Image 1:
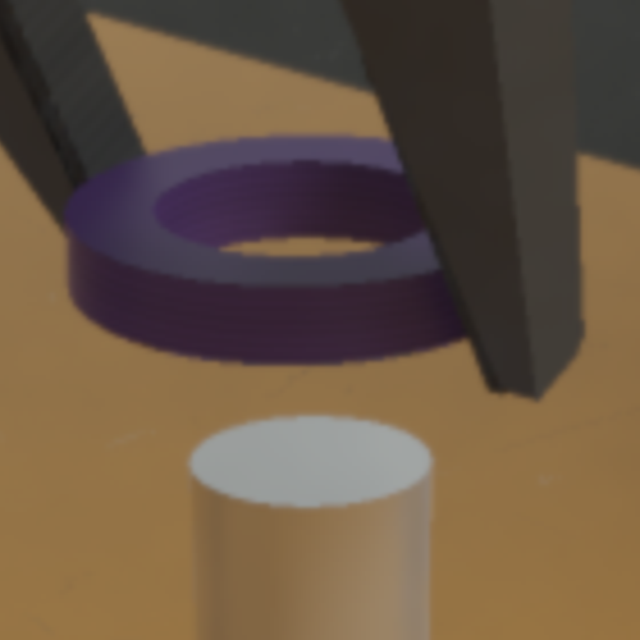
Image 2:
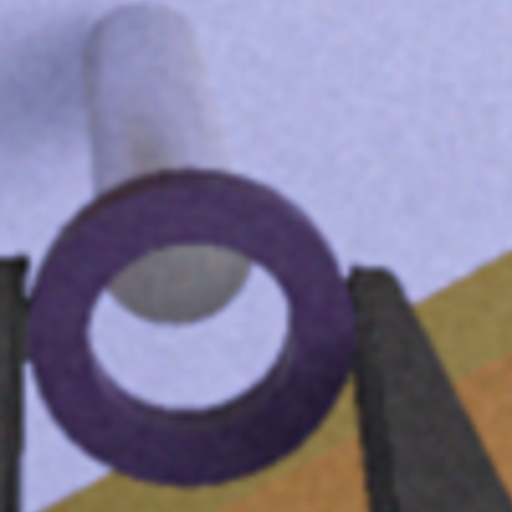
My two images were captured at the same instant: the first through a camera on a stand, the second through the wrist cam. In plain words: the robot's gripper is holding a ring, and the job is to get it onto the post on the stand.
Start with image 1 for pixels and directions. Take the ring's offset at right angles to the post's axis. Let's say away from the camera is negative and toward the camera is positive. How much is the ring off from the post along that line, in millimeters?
+1.1 mm

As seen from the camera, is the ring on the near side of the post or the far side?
near

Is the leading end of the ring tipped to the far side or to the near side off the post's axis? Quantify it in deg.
0°
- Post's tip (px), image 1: (310, 460)
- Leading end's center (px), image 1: (300, 286)
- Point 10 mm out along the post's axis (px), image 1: (309, 274)
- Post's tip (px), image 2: (175, 253)
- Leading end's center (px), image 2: (187, 317)
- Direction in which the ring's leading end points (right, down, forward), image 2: [-0.03, -0.30, 0.95]
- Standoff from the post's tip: 9.7 mm
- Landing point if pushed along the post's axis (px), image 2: (179, 266)
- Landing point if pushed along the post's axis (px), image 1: (302, 468)
